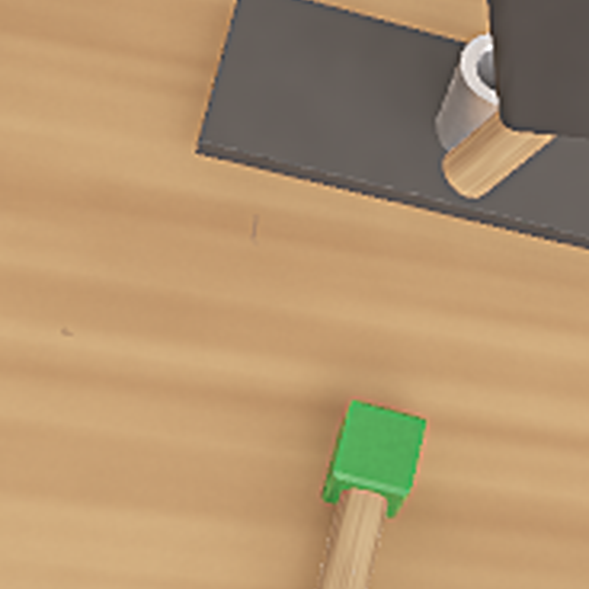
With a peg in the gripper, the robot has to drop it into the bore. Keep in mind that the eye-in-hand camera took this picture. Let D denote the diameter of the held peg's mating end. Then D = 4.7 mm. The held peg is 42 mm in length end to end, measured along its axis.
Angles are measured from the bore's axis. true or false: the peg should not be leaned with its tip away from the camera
false
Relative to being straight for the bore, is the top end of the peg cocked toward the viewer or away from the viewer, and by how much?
Away from the viewer, 11°
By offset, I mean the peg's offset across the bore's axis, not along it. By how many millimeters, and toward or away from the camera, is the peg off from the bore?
27 mm toward the camera.
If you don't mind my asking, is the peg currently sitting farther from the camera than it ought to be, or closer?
closer
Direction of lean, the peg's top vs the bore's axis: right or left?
right
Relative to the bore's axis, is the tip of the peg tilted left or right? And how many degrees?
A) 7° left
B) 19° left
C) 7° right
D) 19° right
B
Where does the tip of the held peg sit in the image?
(465, 173)
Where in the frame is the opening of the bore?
(503, 69)
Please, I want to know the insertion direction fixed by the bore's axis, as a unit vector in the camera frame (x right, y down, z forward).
[-0.32, 0.46, 0.83]
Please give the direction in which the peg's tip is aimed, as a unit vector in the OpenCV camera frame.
[-0.64, 0.44, 0.63]
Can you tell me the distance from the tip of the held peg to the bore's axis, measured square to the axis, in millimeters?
27 mm
